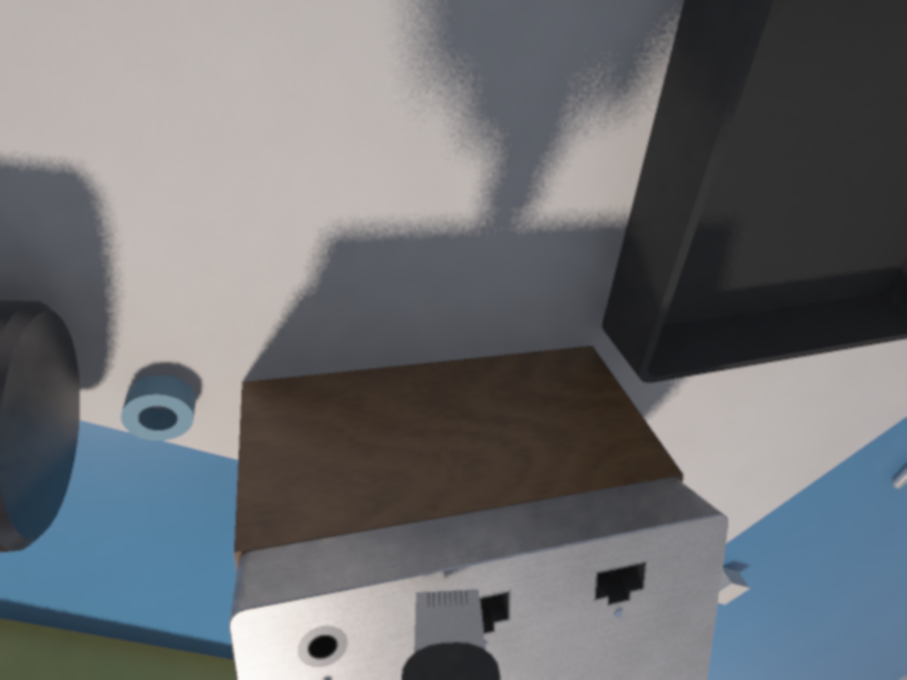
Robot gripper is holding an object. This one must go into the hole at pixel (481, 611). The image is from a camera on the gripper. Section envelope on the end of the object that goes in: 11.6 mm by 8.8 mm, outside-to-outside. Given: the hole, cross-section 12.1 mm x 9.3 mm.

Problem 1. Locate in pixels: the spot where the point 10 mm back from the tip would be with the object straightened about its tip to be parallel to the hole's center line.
[463, 645]
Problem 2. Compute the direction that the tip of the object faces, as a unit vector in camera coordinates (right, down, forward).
[-0.03, -0.30, 0.95]
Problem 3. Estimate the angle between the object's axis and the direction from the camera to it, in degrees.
43°
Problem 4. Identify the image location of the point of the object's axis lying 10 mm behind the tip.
[449, 648]
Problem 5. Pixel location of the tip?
[447, 604]
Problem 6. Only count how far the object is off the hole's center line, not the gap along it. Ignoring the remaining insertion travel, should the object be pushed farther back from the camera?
Yes.
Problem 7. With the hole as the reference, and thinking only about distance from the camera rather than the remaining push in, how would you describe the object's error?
Closer to the camera than the target
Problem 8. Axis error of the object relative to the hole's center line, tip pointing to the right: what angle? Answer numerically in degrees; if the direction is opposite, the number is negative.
13
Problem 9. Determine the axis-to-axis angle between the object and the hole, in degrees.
13°
